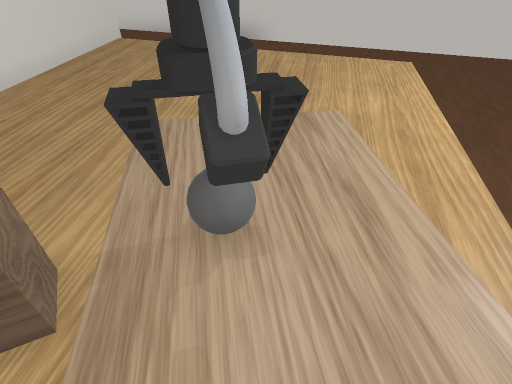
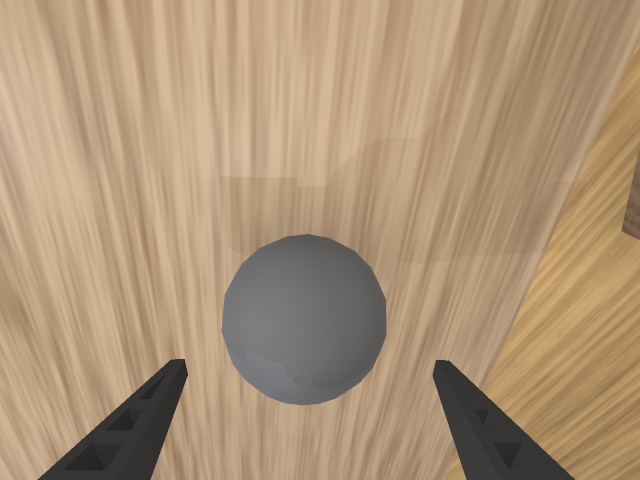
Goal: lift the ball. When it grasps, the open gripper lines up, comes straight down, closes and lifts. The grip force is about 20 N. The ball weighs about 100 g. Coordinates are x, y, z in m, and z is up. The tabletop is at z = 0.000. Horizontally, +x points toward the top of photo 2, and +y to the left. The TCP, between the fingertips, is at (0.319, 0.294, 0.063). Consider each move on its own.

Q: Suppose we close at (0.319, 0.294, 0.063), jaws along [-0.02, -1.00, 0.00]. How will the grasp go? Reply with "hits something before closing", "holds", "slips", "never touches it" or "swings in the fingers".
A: slips

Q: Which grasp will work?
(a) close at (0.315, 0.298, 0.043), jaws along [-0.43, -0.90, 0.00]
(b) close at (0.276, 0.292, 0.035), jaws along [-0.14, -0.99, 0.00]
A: (a)

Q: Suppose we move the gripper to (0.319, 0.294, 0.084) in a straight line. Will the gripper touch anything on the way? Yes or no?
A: No

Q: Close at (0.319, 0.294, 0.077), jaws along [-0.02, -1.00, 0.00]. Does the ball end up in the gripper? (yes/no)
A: no

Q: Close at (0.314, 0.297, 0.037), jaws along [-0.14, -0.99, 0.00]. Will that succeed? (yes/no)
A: yes

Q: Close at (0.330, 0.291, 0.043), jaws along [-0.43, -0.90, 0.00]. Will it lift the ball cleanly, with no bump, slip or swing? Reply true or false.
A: true
